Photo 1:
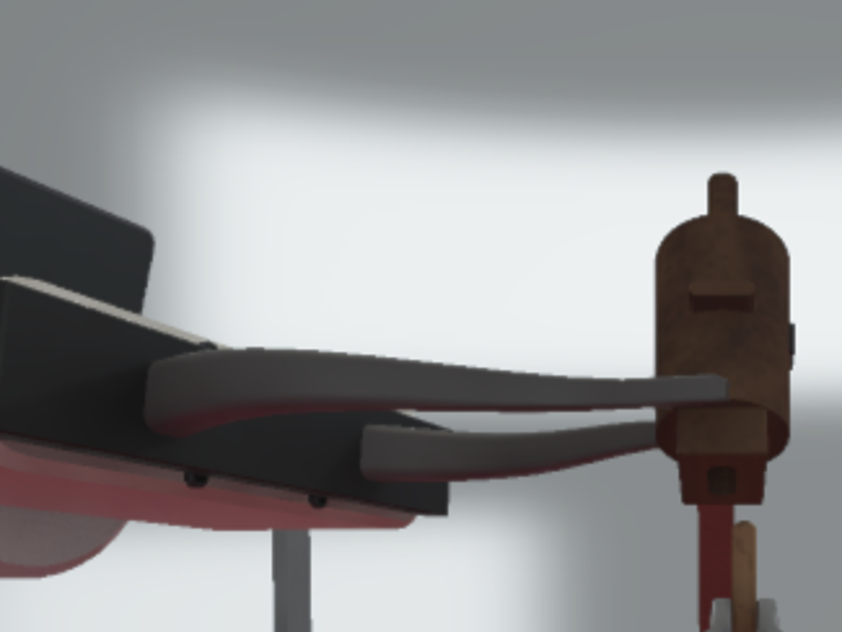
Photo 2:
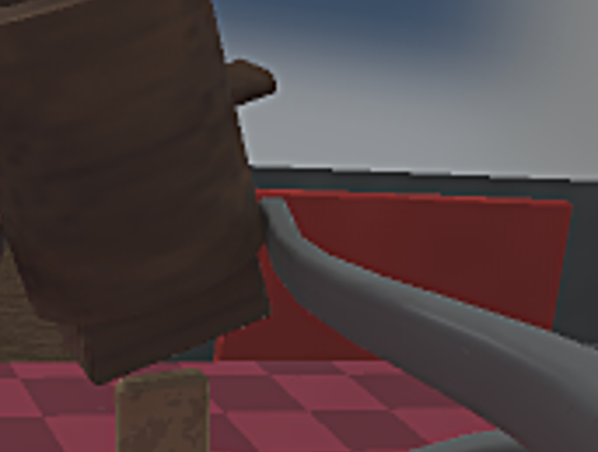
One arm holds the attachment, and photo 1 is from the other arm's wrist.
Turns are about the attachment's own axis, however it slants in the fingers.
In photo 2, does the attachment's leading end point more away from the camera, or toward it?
away
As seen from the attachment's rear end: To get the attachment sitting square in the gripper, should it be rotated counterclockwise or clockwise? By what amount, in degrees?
18° clockwise
